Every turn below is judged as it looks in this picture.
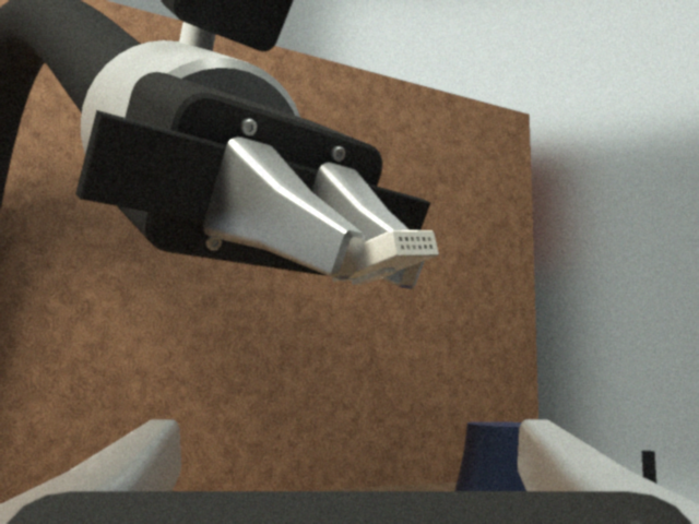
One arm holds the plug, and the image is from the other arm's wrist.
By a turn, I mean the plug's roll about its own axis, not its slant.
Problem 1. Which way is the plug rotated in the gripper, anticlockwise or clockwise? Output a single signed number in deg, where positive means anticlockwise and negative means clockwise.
9

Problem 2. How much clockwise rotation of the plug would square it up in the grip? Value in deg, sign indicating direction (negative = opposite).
9
